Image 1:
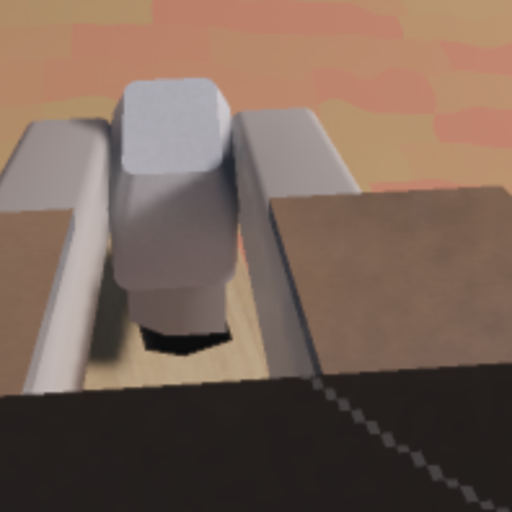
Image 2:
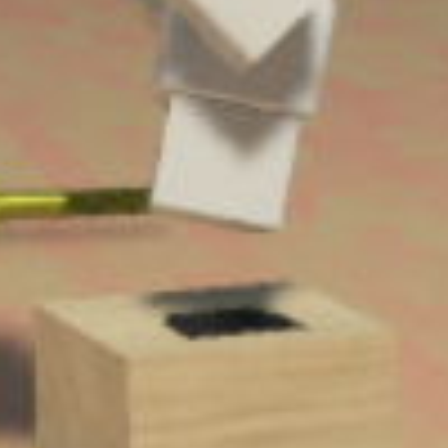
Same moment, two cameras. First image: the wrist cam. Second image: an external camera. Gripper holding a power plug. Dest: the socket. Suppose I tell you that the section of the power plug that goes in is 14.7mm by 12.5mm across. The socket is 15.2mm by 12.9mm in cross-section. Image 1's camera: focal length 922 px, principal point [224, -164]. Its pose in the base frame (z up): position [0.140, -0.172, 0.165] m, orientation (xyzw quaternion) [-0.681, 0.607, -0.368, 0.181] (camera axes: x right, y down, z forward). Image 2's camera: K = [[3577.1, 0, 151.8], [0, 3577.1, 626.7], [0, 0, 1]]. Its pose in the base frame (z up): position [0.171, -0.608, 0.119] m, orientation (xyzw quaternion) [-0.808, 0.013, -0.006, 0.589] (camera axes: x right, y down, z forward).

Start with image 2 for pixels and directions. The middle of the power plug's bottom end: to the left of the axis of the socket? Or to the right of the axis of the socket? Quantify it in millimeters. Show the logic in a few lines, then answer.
Tip at [209, 220], socket at [228, 322]
Gap along the axis ≈ 11.3 mm
Pushed straight in, it lands at [209, 317]
Its miss has a component of 18.9 px to the left
Scale that way ≈ 8.65 px/mm
Offset = 18.9 / 8.65 = 2.2 mm
Final answer: Left, 2.2 mm
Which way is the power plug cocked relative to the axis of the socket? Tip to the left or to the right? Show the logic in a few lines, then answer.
Tip at [209, 220]
10 mm back along its center line: [226, 135]
If it were straight, that would be at [209, 134]
The difference has a component of 16.4 px to the right
At about 8.73 px/mm, that's 16.4 / 8.73 = 1.9 mm
Its upper end leans asin(1.9 / 10) = 11° that way, so its tip points to the left
Final answer: Left
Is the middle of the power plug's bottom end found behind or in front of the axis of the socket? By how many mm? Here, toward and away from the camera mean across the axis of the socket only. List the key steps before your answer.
Image 2: tip at [209, 220], socket at [228, 322]
Image 1: tip at [176, 282], socket at [176, 299]
Let g be the gap along the axis, d the offset away from image 2's camera, and s the offset to the right in image 2
s ≈ -2.2 mm
In image 2 it looks 11.6 mm out along the axis: 0.97 g + 0.22 d = 11.6
In image 1 it looks -1.2 mm across the axis (right is positive): -0.86 d - 0.51 s = -1.2
Solving: g = 11.3 mm, d = 2.7 mm
Final answer: Behind, 2.7 mm
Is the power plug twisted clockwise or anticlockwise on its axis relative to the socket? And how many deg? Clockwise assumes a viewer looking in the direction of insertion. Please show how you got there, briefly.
Across its tip, its midline runs from [147, 208] to [272, 233]
Matched to the socket, that would run from [151, 207] to [266, 233]
So it's rolled about 19° clockwise
Final answer: Clockwise, 19°
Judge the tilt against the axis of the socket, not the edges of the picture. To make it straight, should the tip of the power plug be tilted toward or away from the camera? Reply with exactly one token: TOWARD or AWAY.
AWAY
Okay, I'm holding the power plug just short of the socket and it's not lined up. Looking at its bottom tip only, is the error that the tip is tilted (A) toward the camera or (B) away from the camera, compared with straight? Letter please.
A
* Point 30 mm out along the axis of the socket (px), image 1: [235, 211]
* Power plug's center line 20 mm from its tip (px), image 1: [173, 187]
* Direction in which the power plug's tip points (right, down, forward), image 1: [-0.01, 0.85, 0.53]
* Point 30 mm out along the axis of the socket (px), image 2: [228, 61]
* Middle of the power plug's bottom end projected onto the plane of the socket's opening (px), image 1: [157, 312]
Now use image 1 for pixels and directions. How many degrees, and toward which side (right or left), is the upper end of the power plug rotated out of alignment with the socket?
15° to the left
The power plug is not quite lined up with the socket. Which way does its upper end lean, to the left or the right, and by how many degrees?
To the left, 15°
